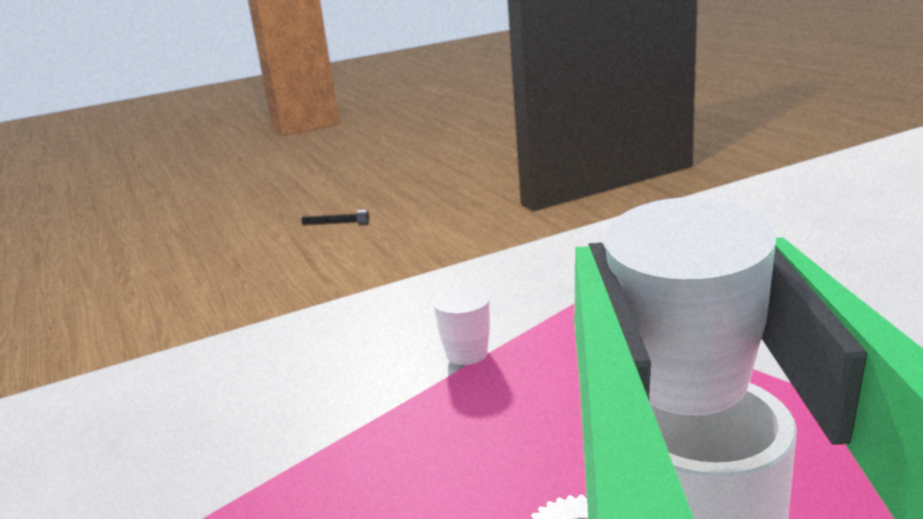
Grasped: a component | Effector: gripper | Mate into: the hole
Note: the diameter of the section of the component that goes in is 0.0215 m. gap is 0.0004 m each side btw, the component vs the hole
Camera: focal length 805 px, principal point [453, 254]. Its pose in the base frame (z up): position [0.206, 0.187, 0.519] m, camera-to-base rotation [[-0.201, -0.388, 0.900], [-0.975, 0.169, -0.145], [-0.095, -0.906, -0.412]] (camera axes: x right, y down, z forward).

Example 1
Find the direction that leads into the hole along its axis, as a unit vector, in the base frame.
[0.00, 0.00, -1.00]
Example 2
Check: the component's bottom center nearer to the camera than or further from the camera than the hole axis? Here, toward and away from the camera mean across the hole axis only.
nearer
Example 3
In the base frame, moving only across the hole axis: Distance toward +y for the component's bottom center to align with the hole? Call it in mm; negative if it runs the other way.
-4.2
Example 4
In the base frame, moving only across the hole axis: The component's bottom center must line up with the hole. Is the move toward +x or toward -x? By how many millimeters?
+x, 2.4 mm
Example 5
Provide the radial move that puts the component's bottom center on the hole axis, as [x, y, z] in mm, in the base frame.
[2.4, -4.2, 0.0]
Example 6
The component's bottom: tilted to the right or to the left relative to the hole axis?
right
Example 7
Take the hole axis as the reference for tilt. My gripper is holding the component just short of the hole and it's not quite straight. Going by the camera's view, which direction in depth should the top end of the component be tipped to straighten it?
Away from the camera
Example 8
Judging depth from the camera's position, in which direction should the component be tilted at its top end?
Away from the camera's position
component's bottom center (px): [689, 377]
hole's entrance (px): [705, 418]
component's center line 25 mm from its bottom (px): [688, 237]
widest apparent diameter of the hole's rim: 144 px
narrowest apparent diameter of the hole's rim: 81 px
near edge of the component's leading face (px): [687, 415]
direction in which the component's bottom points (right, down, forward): [0.15, 0.86, 0.49]
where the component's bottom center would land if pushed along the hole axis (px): [687, 431]
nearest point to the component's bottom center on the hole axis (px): [707, 364]
